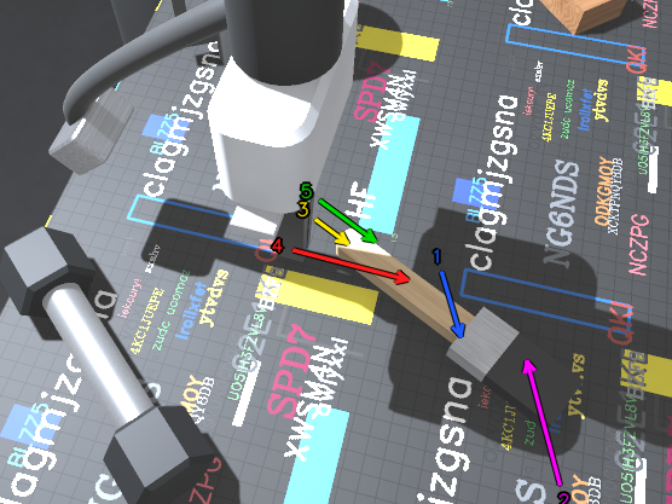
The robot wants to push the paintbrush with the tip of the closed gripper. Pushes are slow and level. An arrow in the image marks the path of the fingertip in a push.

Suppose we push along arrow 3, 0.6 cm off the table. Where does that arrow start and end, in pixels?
From (316, 220) to (346, 242)

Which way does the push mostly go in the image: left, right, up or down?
right

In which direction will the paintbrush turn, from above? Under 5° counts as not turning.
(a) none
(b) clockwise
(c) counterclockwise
a
